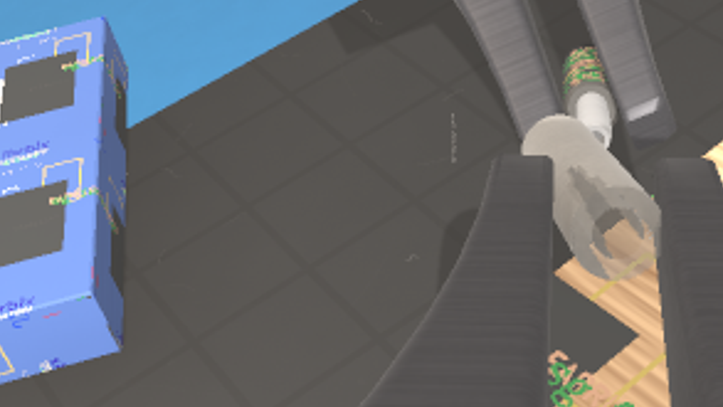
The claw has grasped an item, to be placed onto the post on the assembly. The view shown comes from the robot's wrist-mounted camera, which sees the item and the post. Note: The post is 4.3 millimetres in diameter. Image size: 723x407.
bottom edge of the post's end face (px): x=595, y=153
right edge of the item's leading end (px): x=595, y=150
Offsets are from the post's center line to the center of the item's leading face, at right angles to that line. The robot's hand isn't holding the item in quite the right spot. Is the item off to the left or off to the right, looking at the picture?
It's off to the left.
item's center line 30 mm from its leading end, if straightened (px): x=557, y=214
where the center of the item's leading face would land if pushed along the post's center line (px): x=558, y=146
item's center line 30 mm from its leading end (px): x=602, y=212
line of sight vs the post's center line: 11 degrees
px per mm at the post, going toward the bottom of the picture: 8.3
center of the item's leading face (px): x=558, y=151
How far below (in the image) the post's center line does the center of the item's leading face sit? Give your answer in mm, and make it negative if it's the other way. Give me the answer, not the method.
0.8
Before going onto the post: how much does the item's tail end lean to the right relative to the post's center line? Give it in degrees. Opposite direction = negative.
8
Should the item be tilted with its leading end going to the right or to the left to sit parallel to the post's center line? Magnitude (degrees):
right, 8 degrees
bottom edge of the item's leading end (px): x=558, y=187
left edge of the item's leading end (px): x=521, y=152
